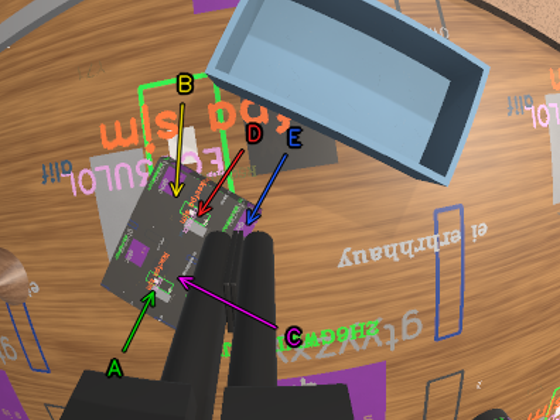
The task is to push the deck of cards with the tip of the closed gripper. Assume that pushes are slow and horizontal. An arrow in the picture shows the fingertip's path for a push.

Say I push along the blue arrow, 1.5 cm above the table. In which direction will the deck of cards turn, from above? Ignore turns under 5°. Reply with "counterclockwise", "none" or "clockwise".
clockwise
